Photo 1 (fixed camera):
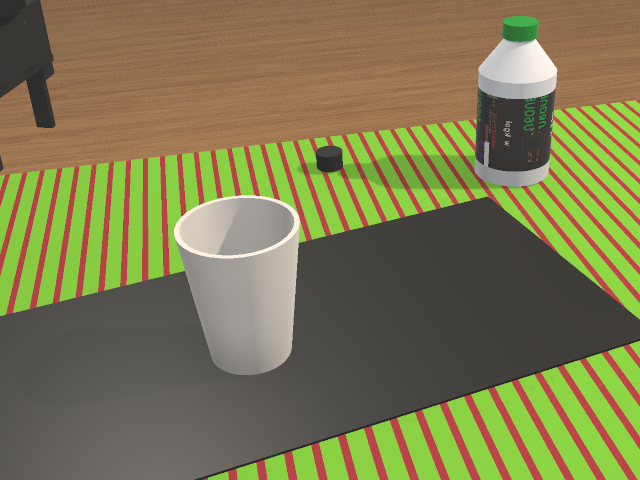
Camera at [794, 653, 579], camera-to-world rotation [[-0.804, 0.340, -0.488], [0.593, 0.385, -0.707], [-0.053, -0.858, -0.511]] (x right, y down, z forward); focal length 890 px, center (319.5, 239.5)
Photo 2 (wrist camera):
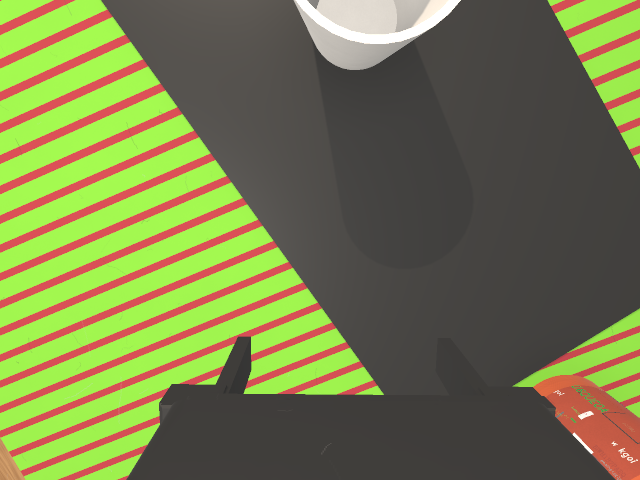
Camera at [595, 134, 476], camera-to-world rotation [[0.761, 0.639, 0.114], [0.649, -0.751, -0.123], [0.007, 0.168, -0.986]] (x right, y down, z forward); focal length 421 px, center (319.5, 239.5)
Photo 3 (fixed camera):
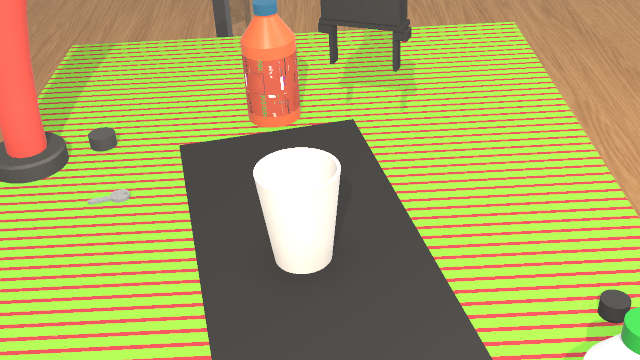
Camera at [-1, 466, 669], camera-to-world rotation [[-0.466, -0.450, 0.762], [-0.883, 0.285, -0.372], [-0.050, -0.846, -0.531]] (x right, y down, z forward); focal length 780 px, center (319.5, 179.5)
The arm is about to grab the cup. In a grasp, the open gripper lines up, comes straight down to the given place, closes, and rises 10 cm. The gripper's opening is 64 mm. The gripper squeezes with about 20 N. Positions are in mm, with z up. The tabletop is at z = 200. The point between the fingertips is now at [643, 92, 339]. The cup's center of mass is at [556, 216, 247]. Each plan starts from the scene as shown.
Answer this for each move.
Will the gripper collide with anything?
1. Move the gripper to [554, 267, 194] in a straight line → Yes
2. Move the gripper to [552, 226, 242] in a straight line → Yes
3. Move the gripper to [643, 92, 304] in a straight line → No
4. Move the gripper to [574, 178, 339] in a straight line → No
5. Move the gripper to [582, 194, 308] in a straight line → No
